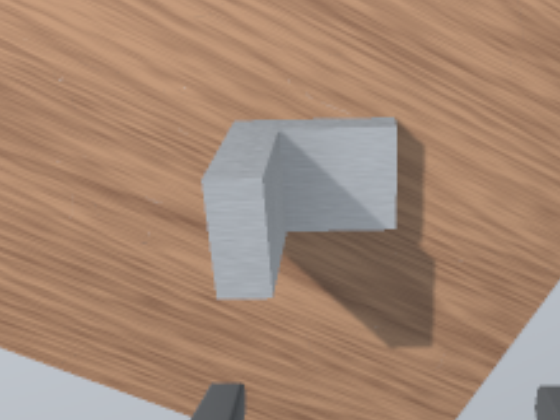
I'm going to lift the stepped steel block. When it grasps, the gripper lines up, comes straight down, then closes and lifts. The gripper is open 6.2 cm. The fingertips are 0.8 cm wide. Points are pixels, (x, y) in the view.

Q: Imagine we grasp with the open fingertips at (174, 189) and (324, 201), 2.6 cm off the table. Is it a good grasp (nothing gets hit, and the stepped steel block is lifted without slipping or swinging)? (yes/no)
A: yes
